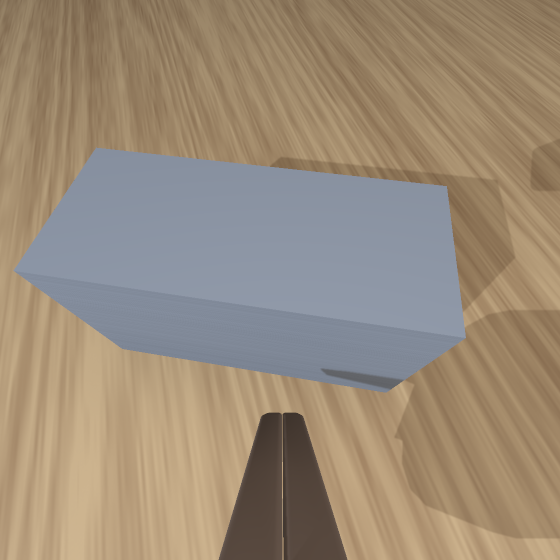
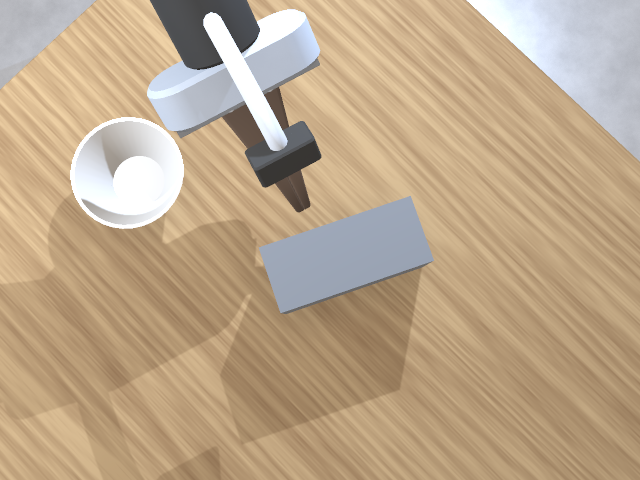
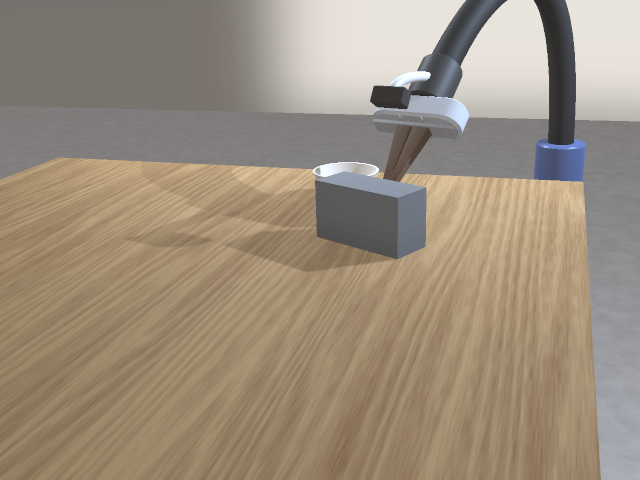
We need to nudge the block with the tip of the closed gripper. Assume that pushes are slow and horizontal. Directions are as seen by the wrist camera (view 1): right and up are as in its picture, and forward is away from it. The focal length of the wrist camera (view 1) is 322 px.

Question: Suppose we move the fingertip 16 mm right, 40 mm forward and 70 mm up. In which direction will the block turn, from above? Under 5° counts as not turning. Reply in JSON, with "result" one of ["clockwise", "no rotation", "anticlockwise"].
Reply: {"result": "anticlockwise"}
